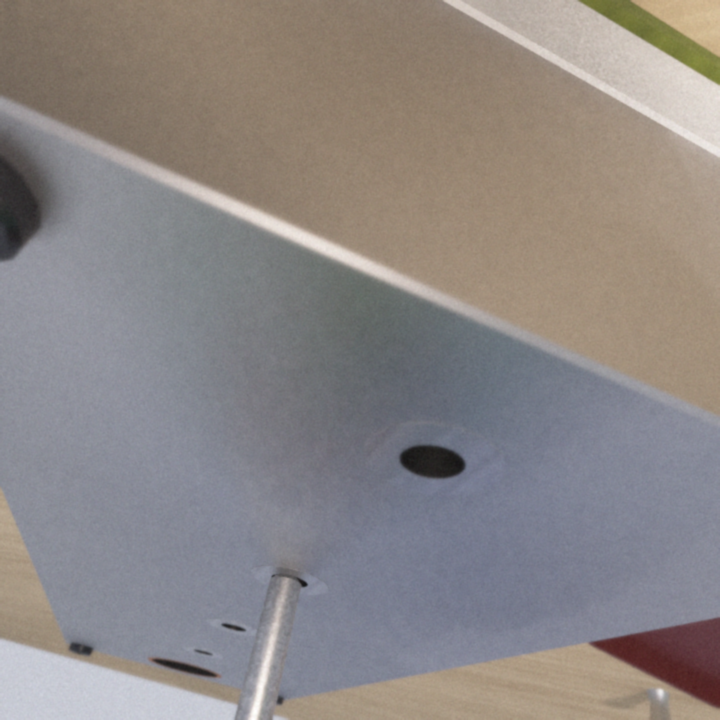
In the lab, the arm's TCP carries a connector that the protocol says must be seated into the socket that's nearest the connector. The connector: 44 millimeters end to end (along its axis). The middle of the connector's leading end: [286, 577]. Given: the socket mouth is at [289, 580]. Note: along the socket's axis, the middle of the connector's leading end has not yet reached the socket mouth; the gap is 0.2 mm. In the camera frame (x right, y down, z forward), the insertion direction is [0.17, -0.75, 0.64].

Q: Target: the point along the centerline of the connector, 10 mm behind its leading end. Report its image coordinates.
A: [265, 668]

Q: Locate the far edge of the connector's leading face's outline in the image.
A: [285, 581]

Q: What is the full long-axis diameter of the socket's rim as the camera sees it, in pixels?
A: 37

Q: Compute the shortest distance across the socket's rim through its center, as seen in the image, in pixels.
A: 11

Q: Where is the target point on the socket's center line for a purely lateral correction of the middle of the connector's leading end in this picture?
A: [289, 582]

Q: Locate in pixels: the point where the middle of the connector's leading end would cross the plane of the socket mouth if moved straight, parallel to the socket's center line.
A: [287, 576]

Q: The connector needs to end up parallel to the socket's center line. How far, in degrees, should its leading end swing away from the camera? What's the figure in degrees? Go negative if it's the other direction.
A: -2

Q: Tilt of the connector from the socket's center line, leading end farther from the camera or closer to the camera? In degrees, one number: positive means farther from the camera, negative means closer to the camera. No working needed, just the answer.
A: 2

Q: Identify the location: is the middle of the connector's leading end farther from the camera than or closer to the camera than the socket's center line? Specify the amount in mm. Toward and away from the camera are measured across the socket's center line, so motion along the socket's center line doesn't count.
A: 1.6 mm closer

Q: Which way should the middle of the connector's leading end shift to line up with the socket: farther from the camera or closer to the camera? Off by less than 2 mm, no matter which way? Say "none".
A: none

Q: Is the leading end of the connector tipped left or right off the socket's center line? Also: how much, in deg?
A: 1° left

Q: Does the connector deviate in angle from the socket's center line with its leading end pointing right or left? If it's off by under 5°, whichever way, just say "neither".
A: neither
